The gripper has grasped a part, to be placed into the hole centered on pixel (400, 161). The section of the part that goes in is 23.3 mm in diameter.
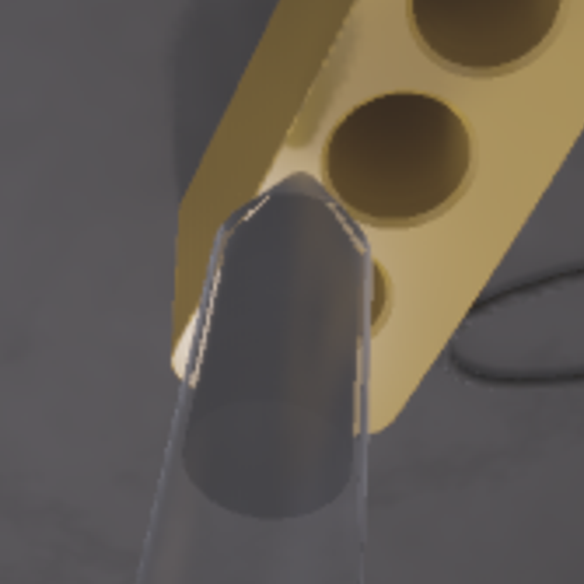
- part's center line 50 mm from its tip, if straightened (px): (324, 393)
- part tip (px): (300, 187)
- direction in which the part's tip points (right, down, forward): [0.12, -0.40, 0.91]
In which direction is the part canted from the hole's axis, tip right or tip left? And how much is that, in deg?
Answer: right, 7°
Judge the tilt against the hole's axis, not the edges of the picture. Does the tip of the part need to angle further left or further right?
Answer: Further left
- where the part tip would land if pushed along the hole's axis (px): (297, 164)
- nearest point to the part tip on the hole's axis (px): (406, 184)
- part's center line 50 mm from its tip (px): (275, 393)
